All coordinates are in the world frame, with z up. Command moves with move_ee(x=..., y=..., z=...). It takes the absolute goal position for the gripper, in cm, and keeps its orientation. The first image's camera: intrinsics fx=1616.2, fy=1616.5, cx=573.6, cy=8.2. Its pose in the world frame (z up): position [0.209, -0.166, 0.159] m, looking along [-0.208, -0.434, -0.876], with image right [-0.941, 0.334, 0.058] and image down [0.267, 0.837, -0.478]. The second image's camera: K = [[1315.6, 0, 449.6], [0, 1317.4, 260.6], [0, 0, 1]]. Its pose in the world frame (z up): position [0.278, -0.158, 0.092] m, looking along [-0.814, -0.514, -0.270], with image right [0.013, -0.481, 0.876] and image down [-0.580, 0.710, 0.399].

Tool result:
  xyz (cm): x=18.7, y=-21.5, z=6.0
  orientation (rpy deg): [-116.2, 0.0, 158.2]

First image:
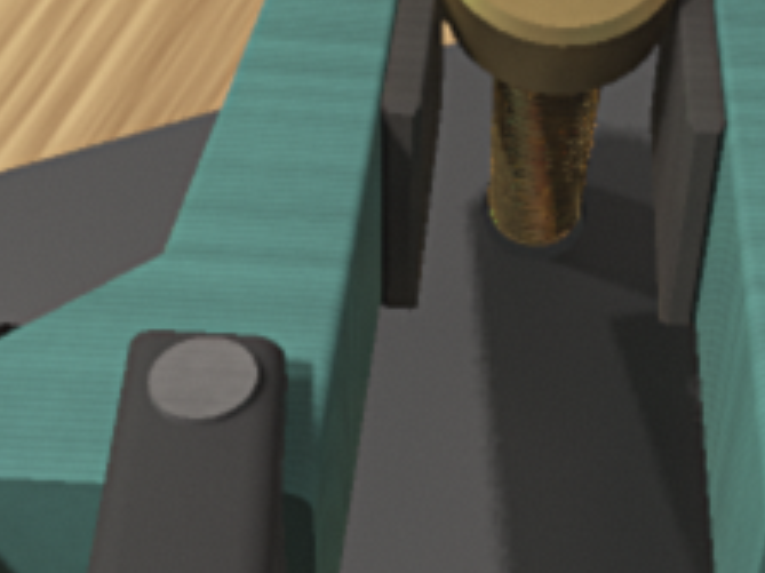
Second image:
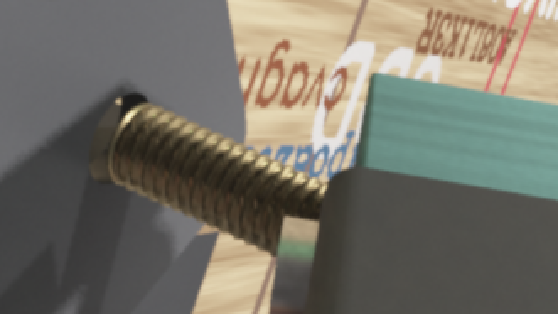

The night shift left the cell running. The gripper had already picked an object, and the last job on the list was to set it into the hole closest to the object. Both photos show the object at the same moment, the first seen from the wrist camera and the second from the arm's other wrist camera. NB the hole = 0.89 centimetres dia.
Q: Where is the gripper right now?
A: x=18.7, y=-21.5, z=6.0
